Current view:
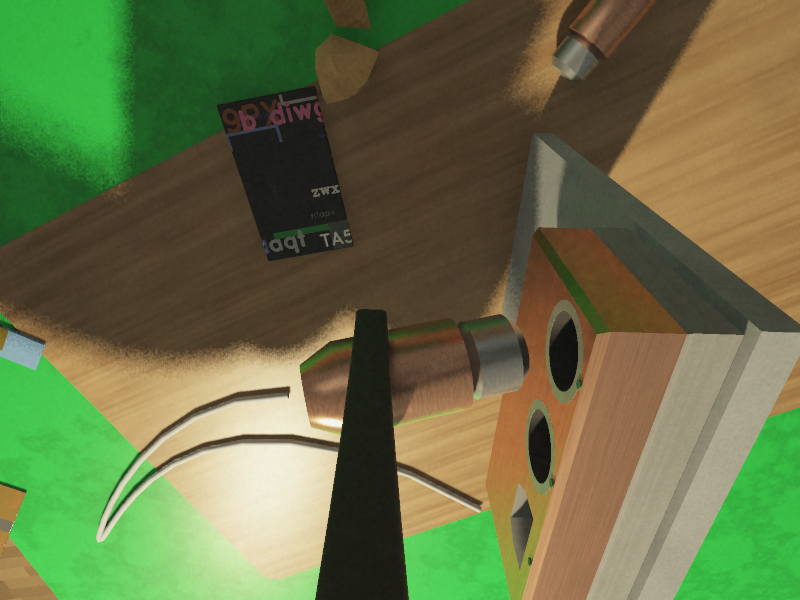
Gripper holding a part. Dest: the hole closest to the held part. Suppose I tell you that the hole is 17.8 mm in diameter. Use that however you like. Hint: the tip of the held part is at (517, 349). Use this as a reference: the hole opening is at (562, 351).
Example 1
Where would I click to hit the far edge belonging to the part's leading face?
(508, 350)

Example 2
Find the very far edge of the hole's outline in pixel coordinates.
(549, 350)

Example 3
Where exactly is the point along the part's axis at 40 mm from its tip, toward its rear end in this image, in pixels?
(338, 388)

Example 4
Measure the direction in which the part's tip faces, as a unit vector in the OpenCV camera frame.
[0.97, -0.19, 0.16]

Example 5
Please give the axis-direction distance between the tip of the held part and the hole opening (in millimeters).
10.2 mm

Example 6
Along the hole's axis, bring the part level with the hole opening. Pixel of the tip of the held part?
(562, 351)

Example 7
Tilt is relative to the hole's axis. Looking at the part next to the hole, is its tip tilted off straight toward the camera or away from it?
Its tip is tilted off away from the camera.

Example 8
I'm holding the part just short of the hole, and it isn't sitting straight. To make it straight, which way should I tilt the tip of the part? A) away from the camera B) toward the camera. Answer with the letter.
B

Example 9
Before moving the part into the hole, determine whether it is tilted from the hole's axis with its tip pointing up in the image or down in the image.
Up

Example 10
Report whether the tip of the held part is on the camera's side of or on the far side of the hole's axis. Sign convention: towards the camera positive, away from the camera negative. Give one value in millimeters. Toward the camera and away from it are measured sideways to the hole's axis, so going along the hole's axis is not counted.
0.0
